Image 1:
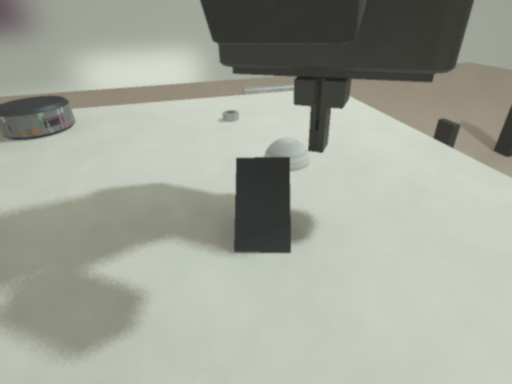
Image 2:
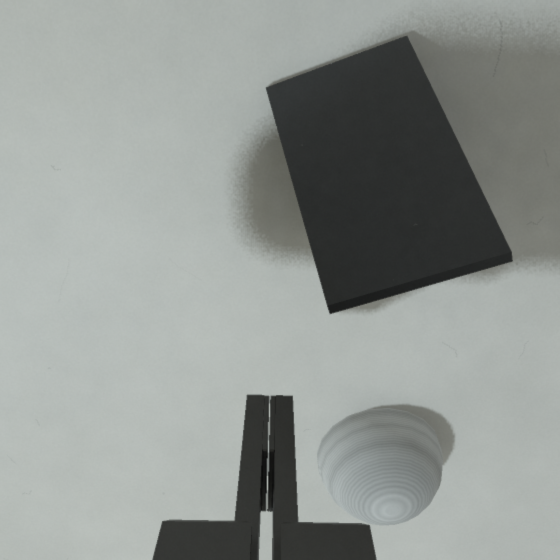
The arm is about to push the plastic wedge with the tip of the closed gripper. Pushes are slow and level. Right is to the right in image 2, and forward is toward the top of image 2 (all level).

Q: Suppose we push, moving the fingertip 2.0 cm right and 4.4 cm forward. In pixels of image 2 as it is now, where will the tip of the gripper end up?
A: (371, 250)

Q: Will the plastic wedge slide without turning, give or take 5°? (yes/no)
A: no
